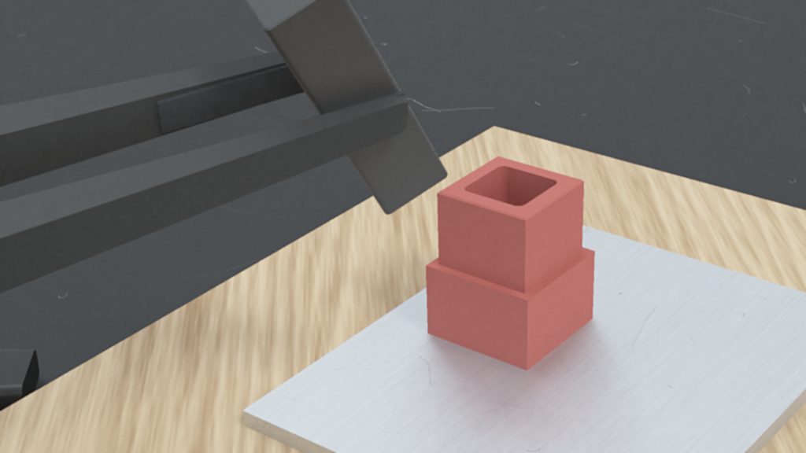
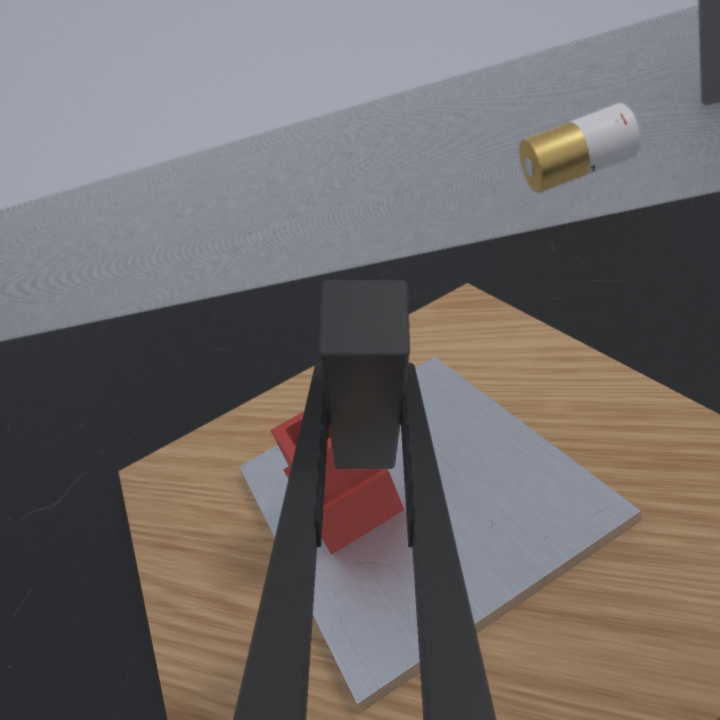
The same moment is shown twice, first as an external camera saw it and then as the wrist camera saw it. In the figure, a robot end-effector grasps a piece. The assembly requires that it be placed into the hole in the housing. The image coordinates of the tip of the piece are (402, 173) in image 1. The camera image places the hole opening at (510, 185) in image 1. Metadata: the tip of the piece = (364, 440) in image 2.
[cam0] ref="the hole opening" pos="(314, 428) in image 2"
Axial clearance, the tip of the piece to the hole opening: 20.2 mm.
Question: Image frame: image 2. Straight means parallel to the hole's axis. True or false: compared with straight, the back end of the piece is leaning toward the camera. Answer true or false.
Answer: true

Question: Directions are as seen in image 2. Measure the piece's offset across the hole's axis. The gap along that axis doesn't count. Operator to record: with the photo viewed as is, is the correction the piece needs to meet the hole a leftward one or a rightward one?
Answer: Leftward

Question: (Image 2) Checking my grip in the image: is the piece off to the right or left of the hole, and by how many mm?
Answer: Right, 11 mm

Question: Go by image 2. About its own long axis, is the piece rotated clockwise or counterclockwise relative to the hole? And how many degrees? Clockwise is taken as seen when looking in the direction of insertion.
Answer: clockwise, 31 degrees

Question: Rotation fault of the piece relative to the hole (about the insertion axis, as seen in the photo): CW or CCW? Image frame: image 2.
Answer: CW

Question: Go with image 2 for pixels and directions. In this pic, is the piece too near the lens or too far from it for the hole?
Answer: Too near

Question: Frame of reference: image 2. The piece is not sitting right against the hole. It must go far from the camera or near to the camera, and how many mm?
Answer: Far from the camera, by 41 mm.

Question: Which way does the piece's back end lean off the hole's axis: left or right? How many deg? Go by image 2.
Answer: right, 6 degrees

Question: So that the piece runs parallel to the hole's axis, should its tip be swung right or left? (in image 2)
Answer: right
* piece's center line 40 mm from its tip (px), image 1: (319, 38)
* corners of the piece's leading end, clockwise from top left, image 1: (356, 170), (417, 130), (450, 176), (387, 217)
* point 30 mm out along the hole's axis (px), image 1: (511, 52)
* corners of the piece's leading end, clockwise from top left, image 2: (335, 412), (394, 412), (395, 469), (333, 469)
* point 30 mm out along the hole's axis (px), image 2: (276, 347)
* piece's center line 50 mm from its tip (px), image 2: (364, 329)
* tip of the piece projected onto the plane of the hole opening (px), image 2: (389, 500)
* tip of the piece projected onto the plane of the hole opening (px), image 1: (406, 268)

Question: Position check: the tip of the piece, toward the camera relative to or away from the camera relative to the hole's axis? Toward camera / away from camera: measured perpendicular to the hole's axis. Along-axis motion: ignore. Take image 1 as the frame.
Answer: toward

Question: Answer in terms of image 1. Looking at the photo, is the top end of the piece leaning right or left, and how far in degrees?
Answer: Left, 18°
